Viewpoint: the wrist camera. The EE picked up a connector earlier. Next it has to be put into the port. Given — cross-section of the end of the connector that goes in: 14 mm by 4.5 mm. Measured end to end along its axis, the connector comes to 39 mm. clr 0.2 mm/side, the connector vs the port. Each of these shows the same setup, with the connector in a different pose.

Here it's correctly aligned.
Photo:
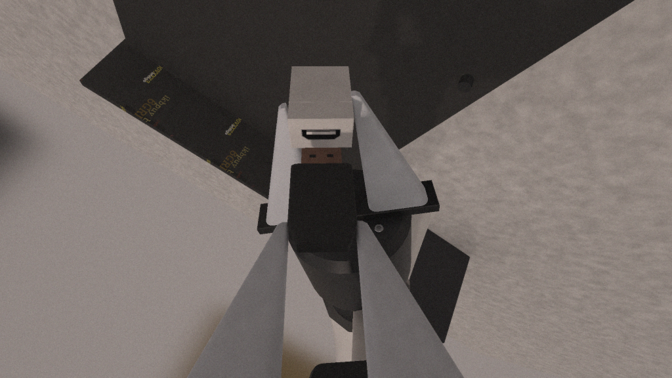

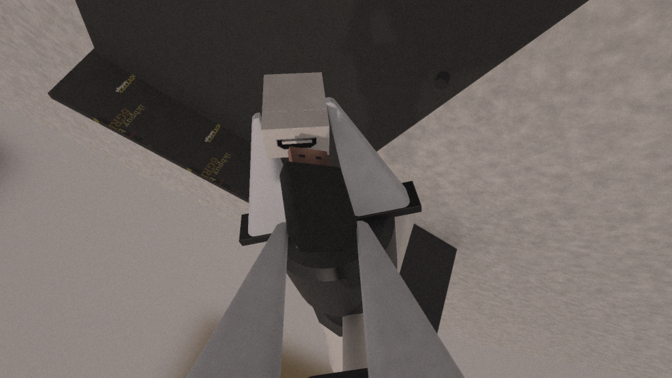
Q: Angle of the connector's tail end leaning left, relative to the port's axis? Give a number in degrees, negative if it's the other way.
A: -6

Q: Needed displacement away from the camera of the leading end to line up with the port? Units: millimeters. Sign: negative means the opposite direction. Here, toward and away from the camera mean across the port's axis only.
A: 0.6

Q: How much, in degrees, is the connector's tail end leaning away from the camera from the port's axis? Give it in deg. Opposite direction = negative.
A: 0

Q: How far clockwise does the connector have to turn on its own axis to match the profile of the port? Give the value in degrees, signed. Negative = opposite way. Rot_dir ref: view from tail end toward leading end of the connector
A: -20
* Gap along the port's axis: 5.5 mm

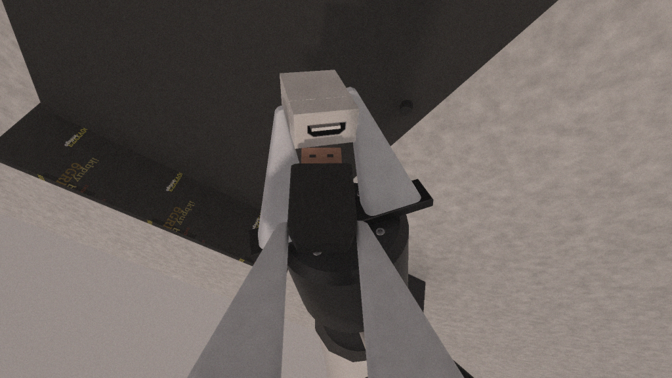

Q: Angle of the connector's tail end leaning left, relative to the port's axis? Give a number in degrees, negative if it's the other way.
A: 15

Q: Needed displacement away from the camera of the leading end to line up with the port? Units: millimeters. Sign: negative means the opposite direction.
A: -2.6

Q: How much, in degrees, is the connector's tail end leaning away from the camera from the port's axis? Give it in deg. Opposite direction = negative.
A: 4

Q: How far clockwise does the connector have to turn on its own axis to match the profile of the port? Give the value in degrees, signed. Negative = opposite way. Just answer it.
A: 3
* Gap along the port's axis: 7.4 mm

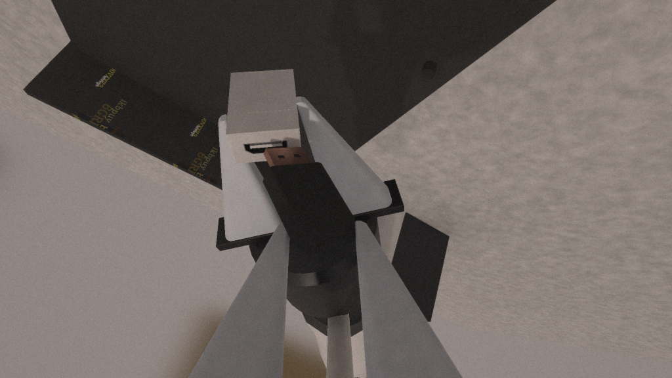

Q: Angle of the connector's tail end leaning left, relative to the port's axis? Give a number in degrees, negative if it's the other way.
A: -20

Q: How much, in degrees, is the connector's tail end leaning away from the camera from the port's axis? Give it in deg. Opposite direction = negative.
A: 4

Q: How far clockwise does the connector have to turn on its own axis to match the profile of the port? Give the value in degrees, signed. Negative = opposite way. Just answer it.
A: -25
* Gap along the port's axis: 2.6 mm

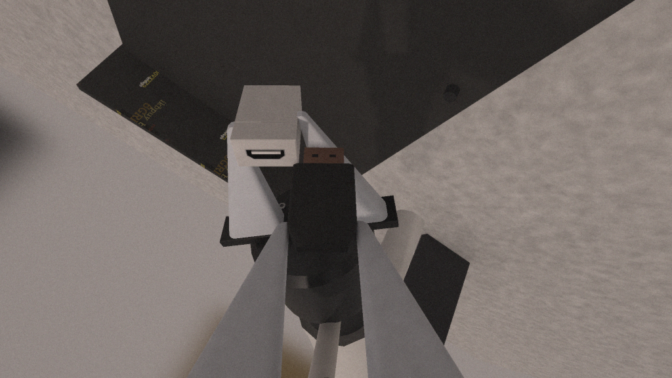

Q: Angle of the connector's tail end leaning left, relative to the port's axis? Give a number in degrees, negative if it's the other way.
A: 1

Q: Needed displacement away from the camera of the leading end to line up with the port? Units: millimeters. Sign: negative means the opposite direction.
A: 9.3

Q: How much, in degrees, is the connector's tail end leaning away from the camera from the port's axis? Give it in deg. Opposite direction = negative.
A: 1

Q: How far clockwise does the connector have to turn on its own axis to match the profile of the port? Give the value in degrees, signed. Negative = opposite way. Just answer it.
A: 0
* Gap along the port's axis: 4.7 mm

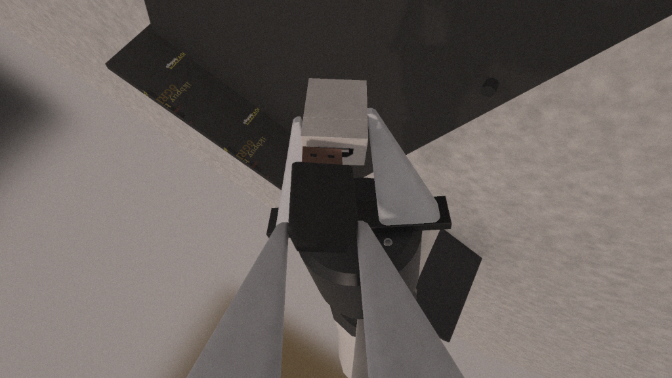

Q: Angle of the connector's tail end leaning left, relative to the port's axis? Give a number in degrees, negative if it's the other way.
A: -4

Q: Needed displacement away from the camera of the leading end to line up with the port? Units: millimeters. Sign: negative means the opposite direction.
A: 2.7

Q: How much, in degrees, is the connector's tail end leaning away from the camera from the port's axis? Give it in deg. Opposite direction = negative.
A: -2

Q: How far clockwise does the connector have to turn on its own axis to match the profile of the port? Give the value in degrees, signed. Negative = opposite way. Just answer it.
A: -7
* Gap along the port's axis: 2.7 mm

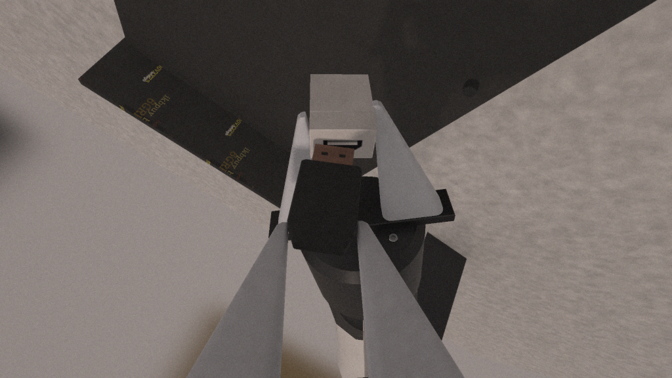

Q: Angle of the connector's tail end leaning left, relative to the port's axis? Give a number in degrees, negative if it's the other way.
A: 9

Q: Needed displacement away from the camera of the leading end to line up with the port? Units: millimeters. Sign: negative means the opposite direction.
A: 1.8

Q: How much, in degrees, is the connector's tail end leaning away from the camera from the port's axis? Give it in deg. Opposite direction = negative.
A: 2

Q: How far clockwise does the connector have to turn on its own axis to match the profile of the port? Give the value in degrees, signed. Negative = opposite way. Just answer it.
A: -2
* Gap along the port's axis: 4.0 mm

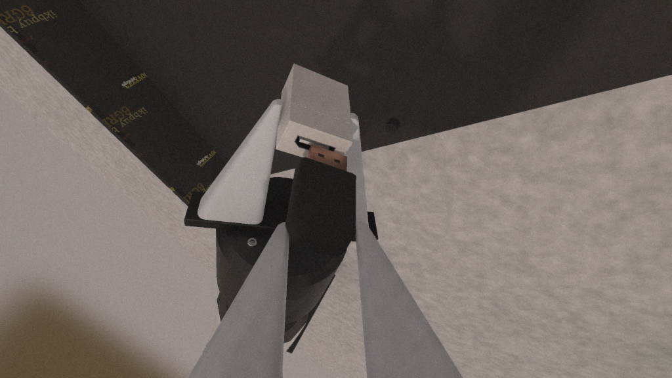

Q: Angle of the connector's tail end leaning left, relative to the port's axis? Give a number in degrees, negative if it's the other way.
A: 5

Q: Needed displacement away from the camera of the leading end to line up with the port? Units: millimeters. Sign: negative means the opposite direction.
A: -3.1

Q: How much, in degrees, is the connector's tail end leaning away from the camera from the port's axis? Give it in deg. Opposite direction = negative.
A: -2

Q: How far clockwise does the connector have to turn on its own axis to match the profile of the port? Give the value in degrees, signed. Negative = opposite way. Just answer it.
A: 2
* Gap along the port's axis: 0.8 mm
